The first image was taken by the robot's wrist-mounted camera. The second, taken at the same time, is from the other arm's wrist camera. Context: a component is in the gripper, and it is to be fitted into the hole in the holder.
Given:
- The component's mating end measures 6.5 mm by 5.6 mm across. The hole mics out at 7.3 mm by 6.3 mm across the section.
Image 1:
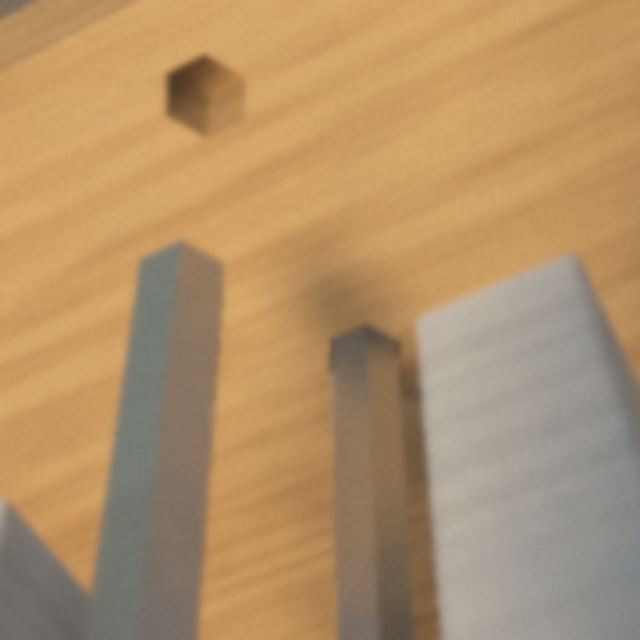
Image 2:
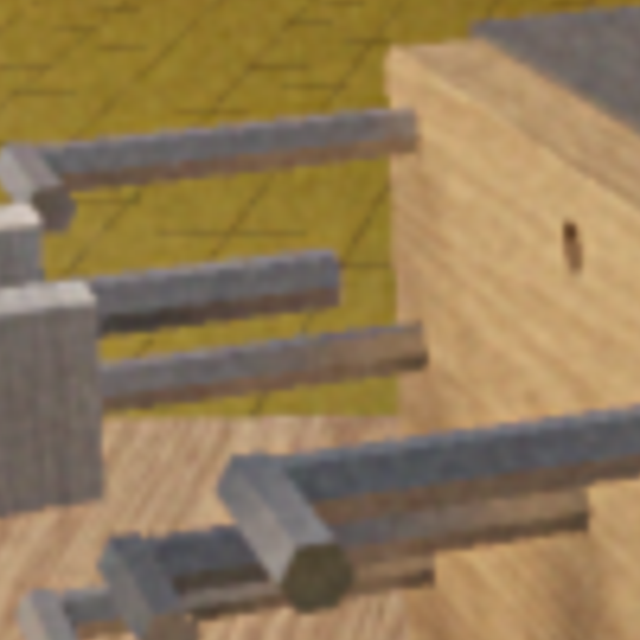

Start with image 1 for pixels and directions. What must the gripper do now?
It's lined up and straight, so push it straight in.
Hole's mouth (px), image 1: (205, 96)
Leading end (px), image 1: (182, 277)
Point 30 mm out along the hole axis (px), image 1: (182, 304)
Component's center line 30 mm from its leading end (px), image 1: (149, 575)
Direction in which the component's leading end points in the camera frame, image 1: [-0.03, -0.68, 0.74]
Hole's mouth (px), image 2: (572, 248)
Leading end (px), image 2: (337, 277)
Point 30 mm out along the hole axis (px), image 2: (306, 281)
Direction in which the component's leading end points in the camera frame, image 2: [0.94, -0.06, 0.32]
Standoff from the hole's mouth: 26.5 mm
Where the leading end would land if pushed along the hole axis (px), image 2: (571, 248)
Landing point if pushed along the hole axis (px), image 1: (202, 98)
